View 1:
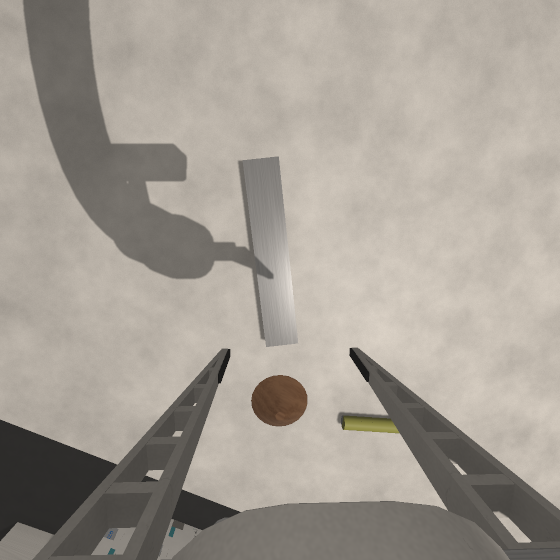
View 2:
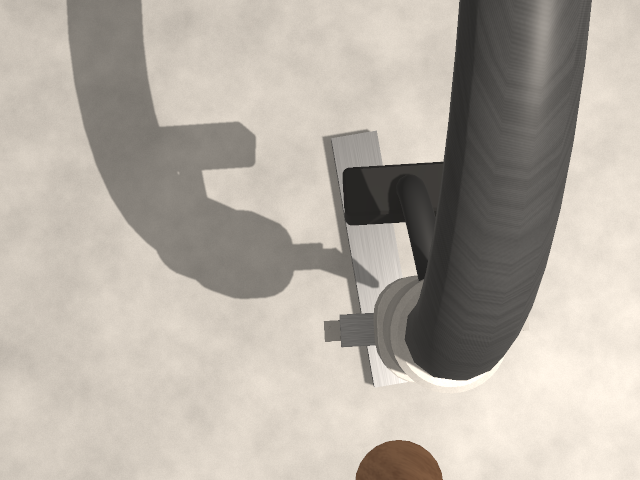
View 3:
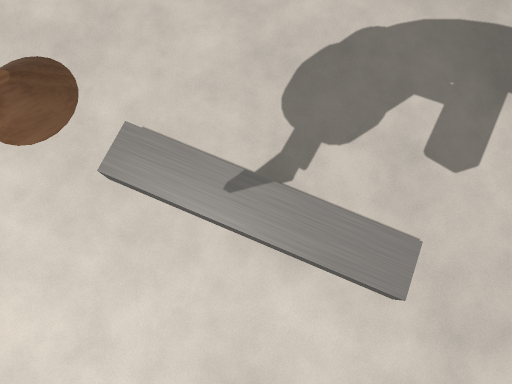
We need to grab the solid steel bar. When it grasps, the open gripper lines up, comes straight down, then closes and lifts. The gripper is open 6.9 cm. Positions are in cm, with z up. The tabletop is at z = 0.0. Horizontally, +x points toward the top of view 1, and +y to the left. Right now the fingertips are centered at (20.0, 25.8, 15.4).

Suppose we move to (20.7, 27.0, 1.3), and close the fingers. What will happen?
It swings in the fingers, since they grip too far from its center of mass.

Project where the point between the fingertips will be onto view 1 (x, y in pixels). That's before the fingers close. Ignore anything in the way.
(271, 291)

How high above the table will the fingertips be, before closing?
1.3 cm

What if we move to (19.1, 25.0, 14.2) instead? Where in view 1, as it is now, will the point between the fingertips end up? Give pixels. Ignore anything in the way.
(302, 358)

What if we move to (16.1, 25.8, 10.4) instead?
(285, 371)

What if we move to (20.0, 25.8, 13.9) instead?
(288, 341)

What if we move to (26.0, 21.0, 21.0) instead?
(446, 254)

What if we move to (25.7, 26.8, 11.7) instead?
(272, 251)

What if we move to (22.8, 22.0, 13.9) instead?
(349, 299)

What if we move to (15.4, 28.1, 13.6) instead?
(253, 406)

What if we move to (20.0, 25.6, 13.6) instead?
(290, 339)
